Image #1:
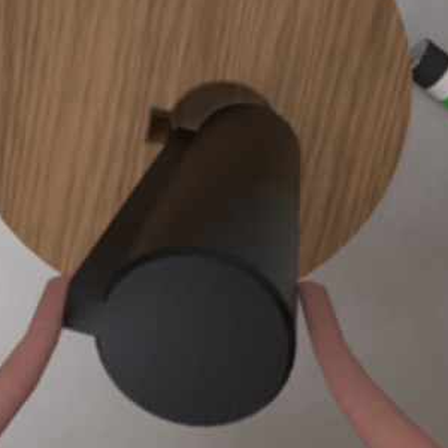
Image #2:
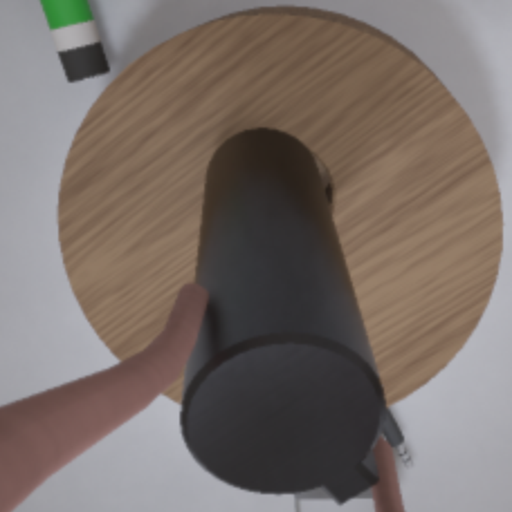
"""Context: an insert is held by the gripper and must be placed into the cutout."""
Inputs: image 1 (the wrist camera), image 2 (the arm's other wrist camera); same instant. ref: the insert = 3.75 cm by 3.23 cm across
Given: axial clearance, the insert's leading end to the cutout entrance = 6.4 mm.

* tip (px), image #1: (245, 155)
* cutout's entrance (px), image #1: (222, 139)
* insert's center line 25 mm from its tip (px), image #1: (237, 183)
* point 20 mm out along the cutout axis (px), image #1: (225, 156)
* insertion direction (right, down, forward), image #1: [-0.02, -0.25, 0.97]
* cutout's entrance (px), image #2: (274, 197)
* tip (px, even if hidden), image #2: (262, 180)
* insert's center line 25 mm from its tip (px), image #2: (266, 217)
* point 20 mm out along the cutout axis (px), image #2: (267, 219)
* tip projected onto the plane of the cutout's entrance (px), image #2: (265, 174)
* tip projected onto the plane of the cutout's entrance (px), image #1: (243, 150)
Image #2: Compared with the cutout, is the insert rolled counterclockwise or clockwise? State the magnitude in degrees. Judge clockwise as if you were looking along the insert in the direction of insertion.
1.0° clockwise
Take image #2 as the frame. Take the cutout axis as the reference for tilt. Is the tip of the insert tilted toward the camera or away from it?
toward
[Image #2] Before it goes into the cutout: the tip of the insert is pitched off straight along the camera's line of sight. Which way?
Toward the lens
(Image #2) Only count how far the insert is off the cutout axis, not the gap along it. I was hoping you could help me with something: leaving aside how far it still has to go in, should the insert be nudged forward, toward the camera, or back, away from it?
back
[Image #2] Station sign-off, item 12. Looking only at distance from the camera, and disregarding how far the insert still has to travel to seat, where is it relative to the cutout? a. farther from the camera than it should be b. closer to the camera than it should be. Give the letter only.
b
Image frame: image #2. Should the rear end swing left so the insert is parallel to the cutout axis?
yes
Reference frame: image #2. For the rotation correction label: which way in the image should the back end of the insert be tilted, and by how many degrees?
Left, 9.0°
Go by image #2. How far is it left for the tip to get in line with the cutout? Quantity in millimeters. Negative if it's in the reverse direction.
-4.6
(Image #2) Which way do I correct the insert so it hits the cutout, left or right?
right
